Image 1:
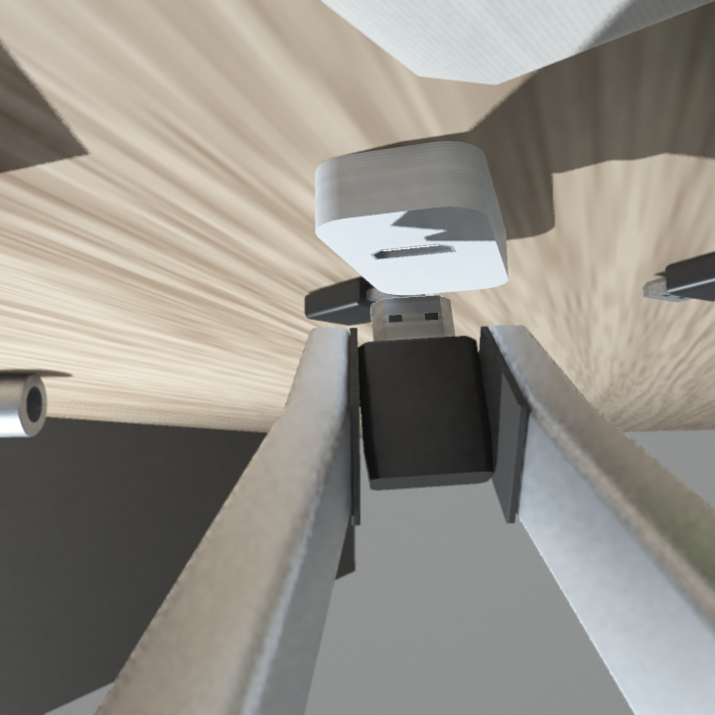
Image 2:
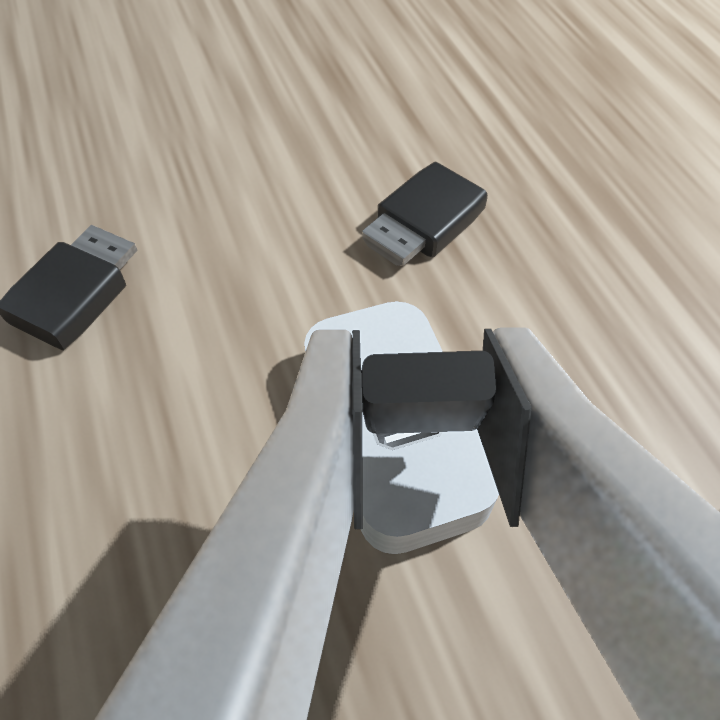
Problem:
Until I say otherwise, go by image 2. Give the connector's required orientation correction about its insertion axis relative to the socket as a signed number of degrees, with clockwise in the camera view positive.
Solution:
-18°
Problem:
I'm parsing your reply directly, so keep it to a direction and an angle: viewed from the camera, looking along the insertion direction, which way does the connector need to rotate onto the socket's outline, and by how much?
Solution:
counterclockwise 18°
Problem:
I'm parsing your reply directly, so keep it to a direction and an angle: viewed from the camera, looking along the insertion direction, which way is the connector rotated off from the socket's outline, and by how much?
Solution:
clockwise 18°
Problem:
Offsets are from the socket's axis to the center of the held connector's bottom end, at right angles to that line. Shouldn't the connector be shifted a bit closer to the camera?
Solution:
No
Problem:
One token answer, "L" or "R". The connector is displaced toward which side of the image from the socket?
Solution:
R
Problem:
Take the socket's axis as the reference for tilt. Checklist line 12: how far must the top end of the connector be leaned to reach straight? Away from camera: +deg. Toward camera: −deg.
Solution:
17°
